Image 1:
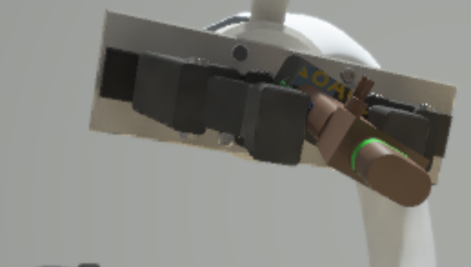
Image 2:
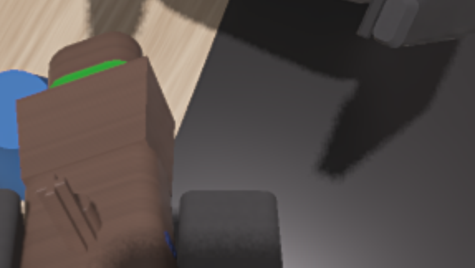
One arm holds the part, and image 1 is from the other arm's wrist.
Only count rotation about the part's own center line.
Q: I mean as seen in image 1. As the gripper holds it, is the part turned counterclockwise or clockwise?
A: Clockwise
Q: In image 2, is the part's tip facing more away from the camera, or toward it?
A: Away
